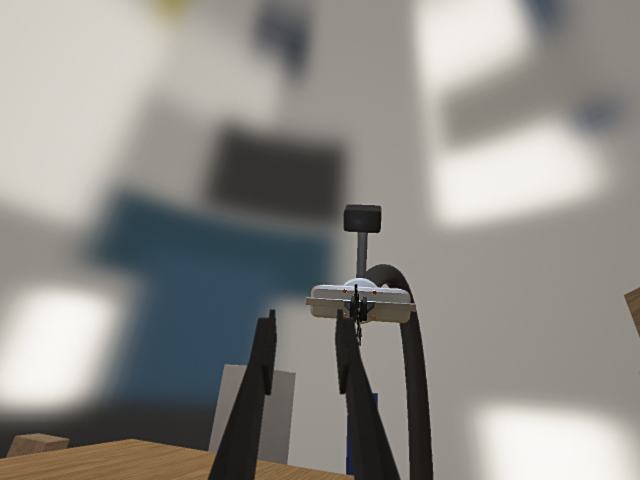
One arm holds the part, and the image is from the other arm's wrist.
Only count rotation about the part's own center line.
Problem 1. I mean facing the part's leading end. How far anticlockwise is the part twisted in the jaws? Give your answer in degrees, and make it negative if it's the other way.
6
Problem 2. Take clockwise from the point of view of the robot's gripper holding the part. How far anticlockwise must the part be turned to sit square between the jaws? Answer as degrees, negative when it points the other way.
6
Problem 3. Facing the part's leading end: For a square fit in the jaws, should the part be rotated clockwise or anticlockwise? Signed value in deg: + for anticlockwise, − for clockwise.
-6
